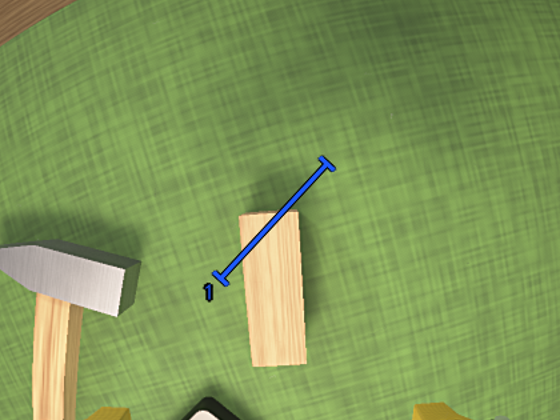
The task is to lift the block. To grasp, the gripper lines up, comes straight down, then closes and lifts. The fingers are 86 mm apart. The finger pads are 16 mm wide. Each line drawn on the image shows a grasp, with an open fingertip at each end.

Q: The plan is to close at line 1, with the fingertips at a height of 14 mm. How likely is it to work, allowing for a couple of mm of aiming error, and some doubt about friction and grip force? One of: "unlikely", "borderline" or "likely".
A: unlikely
